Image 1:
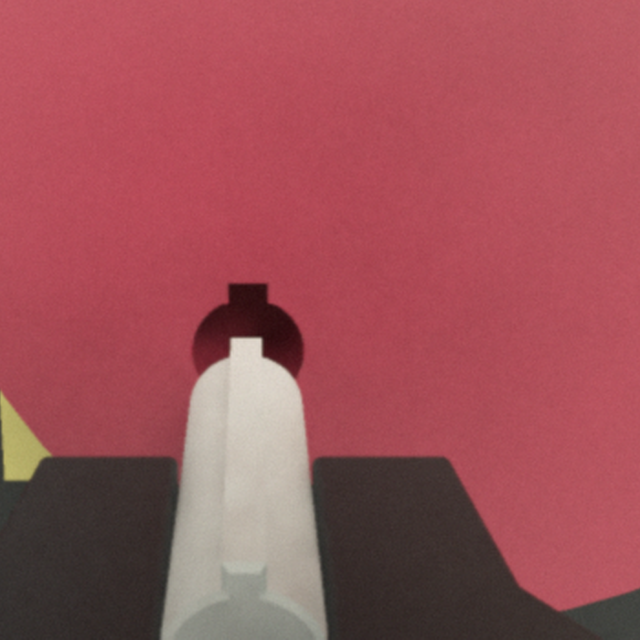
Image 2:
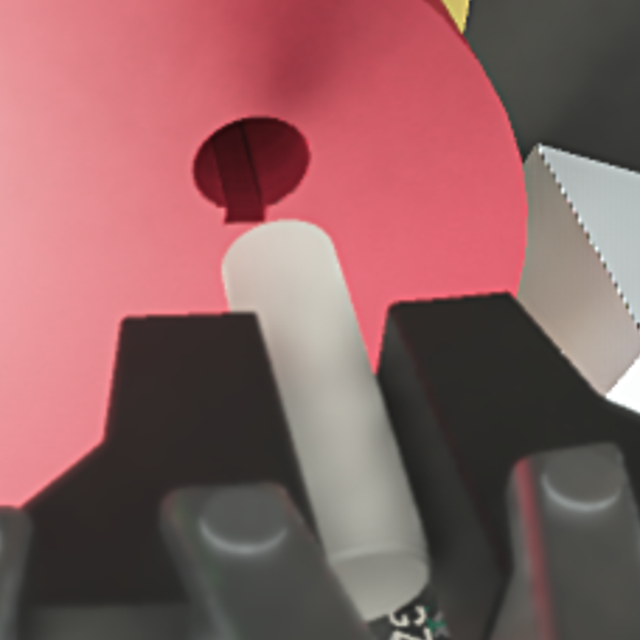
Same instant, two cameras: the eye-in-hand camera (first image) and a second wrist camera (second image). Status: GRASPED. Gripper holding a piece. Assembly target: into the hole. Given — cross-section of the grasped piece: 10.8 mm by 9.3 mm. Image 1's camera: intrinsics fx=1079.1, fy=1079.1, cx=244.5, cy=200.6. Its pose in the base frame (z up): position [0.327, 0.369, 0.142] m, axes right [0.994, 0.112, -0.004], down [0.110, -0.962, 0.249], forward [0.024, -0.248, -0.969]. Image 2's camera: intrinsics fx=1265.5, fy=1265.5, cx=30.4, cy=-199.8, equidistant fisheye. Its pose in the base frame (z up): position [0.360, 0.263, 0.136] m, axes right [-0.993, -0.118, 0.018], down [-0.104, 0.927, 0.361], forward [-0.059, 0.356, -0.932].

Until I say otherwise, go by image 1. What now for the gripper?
It's lined up and straight, so guide it straight in.
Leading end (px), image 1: (246, 405)
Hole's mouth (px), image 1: (247, 352)
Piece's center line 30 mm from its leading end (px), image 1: (244, 634)
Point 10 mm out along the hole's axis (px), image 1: (247, 396)
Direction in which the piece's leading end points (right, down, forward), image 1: [0.00, -0.25, 0.97]
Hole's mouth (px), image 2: (252, 165)
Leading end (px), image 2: (277, 260)
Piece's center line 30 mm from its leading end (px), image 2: (353, 556)
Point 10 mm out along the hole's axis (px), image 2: (271, 237)
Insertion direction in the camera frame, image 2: [-0.02, -0.36, 0.93]
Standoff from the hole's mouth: 12.5 mm
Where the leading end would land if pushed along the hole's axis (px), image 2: (253, 168)
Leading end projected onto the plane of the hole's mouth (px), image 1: (246, 348)
